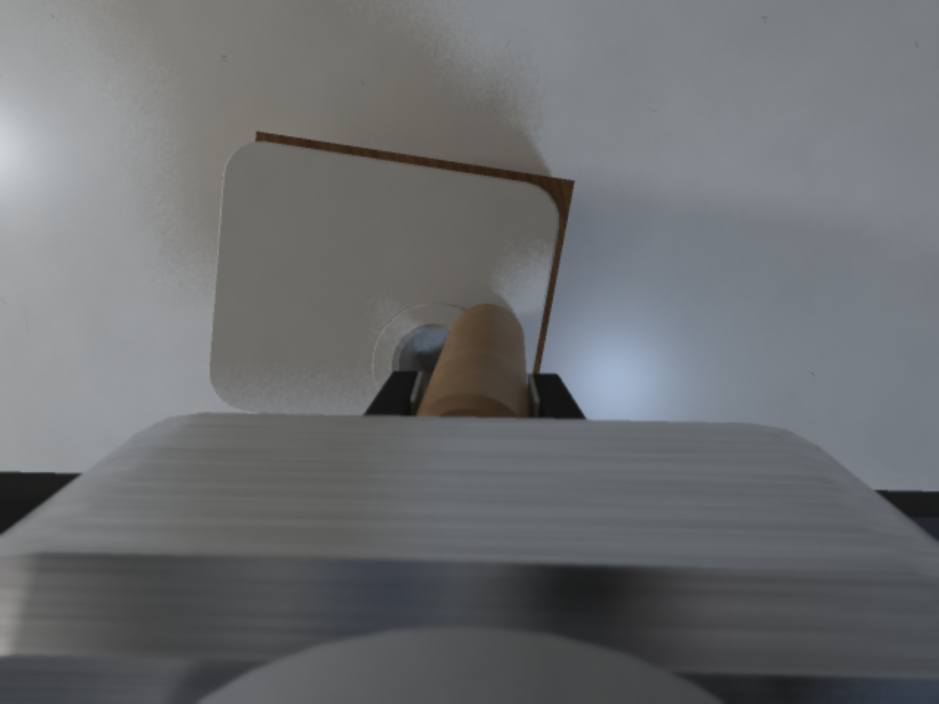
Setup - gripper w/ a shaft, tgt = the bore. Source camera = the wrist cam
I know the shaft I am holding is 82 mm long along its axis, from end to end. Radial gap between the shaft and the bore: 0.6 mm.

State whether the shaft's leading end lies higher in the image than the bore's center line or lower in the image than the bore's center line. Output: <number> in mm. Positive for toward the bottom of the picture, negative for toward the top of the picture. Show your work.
Tip at (487, 338), bore at (435, 367)
Gap along the axis ≈ 3.2 mm
Pushed straight in, it lands at (487, 337)
Its miss has a component of 31.2 px toward the top of the picture
Scale that way ≈ 3.27 px/mm
Offset = 31.2 / 3.27 = 9.5 mm
So: -9.5
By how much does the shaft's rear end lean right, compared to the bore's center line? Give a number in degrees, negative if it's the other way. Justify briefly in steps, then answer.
Tip at (487, 338)
50 mm back along its center line: (477, 395)
If it were straight, that would be at (479, 379)
The difference has a component of 1.3 px left
At about 4.58 px/mm, that's 1.3 / 4.58 = 0.3 mm
Its rear end leans asin(0.3 / 50) = 0° that way
So: 0
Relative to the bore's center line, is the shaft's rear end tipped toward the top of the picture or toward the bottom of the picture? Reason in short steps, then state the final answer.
Tip at (487, 338)
50 mm back along its center line: (477, 395)
If it were straight, that would be at (479, 379)
The difference has a component of 15.5 px toward the bottom of the picture
At about 4.44 px/mm, that's 15.5 / 4.44 = 3.5 mm
Its rear end leans asin(3.5 / 50) = 4° that way, so its tip points toward the top of the picture
So: down
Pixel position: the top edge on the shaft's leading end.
(487, 309)
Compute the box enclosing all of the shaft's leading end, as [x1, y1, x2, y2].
[456, 309, 517, 367]
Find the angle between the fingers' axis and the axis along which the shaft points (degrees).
3°
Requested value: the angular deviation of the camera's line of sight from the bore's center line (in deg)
14°
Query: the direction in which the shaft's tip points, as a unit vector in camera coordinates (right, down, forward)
[0.08, -0.27, 0.96]
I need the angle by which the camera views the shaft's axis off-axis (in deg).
14°
